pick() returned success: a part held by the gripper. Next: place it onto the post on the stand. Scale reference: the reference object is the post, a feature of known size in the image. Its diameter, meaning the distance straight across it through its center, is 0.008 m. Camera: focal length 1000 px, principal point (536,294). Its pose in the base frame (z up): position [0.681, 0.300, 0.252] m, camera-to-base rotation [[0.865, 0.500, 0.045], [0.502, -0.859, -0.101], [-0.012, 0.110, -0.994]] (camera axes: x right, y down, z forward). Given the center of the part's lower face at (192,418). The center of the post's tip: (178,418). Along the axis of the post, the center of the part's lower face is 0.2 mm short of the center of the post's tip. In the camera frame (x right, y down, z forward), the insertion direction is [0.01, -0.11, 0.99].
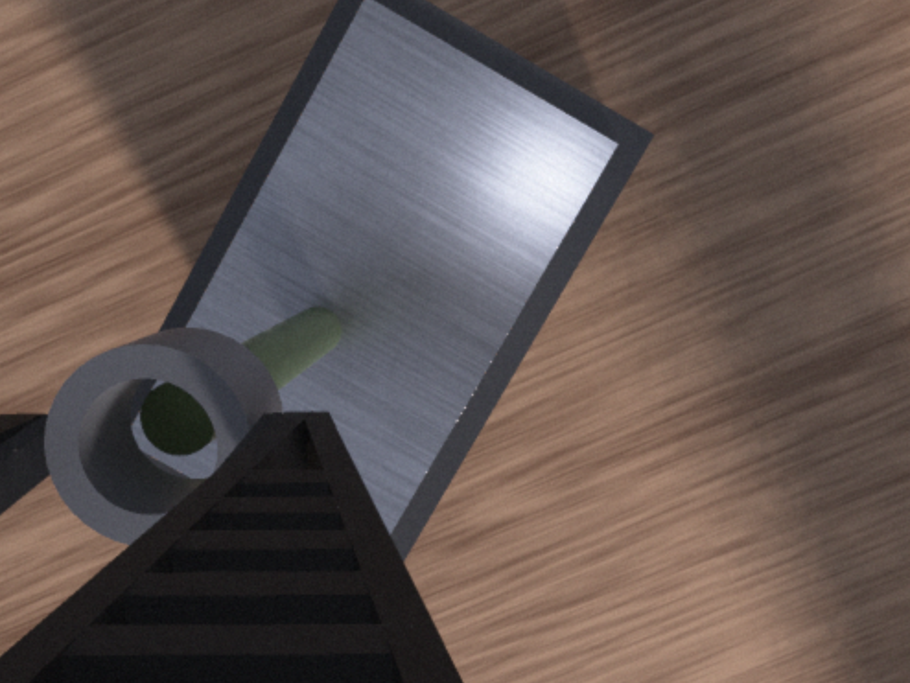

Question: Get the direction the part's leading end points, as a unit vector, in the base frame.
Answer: [0.00, -0.01, -1.00]
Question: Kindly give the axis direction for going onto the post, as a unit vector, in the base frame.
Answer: [0.00, 0.00, -1.00]
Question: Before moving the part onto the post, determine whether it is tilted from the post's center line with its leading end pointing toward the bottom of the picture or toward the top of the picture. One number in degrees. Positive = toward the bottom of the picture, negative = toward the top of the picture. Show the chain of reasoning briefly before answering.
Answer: Leading end at (192,418)
10 mm back along its center line: (154,442)
If it were straight, that would be at (154,443)
The difference has a component of 0.6 px toward the top of the picture
At about 10.41 px/mm, that's 0.6 / 10.41 = 0.1 mm
Its rear end leans asin(0.1 / 10) = 1° that way, so its leading end points toward the bottom of the picture
Answer: 1
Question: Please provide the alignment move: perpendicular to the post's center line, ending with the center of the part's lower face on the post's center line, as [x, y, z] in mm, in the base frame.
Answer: [-1.3, -0.8, 0.0]
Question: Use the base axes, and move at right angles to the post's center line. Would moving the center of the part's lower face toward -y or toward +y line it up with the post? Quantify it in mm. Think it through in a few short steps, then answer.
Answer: Move to the right ≈ -1.5 mm, along [0.87, 0.50, 0.00]
Move toward the bottom of the picture ≈ 0.1 mm, along [0.50, -0.87, 0.00]
y: -1.5 × 0.5 + 0.1 × -0.87 = -0.8 mm
Answer: 0.8 mm -y
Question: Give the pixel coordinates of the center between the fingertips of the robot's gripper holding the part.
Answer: (167,435)
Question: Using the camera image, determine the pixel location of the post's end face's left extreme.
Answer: (140,418)
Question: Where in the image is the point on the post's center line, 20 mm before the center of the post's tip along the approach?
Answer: (91,474)
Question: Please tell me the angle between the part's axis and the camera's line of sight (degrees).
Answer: 23
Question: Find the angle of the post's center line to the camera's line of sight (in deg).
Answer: 24
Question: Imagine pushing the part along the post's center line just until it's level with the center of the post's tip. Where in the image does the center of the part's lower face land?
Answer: (192,417)
